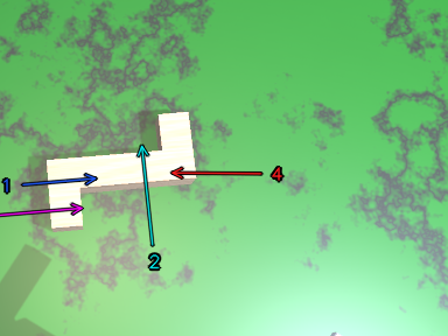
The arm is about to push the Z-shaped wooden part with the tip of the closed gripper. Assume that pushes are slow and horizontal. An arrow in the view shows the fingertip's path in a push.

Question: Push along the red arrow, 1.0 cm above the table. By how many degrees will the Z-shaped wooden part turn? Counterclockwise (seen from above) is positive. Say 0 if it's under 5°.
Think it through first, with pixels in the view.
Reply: The push goes from (261, 173) to (172, 172).
In the view, it goes mostly left.
The center of mass is at (120, 172).
The push's line passes through the center of mass.
Pushing left, through the center of mass, slides it with almost no turn.
Answer: 0
